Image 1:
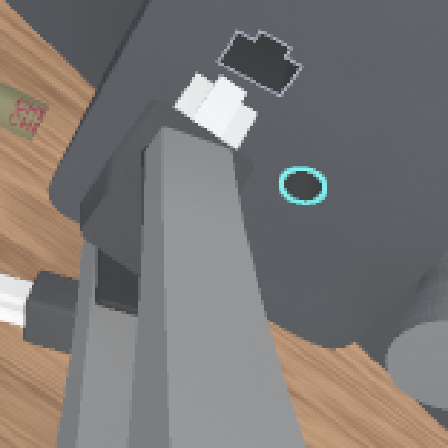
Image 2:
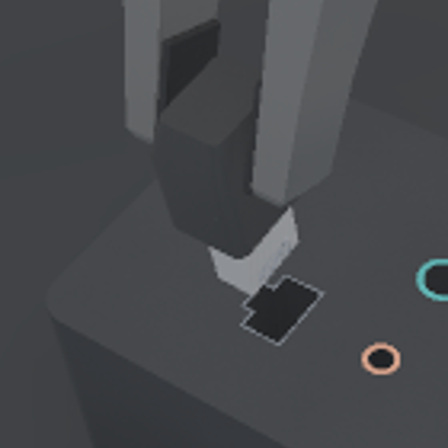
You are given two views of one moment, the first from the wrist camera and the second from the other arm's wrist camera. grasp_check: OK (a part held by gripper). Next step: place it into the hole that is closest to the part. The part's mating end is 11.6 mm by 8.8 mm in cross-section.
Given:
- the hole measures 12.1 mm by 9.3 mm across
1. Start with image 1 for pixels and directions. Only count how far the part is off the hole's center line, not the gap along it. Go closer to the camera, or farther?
Farther.
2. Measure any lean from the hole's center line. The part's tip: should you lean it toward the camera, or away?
toward
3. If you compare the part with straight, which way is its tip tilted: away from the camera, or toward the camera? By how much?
Away from the camera, 1.6 degrees
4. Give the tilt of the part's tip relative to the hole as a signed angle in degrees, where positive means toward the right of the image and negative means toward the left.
+7.6°
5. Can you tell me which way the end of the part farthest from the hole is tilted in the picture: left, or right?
Left
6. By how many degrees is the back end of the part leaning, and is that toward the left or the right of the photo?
7.6°, toward the left.
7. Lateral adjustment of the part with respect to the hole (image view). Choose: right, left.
Right
